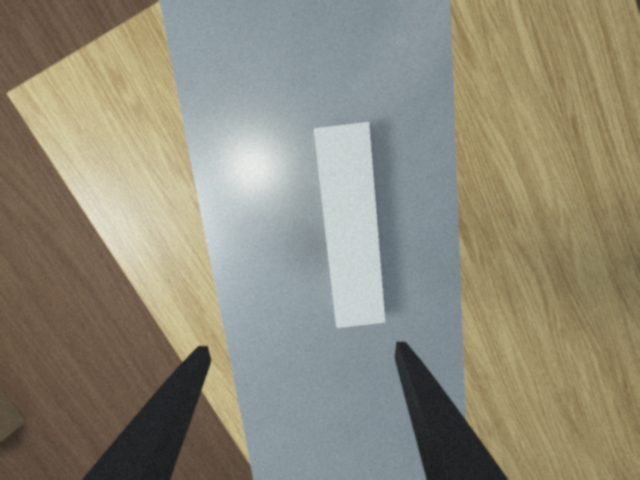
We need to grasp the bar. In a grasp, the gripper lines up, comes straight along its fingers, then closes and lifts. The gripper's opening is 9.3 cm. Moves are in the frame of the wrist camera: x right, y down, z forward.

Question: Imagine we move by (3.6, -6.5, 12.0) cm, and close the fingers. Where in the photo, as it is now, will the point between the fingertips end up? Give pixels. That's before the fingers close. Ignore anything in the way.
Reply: (349, 228)

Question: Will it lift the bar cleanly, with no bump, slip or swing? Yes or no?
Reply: Yes
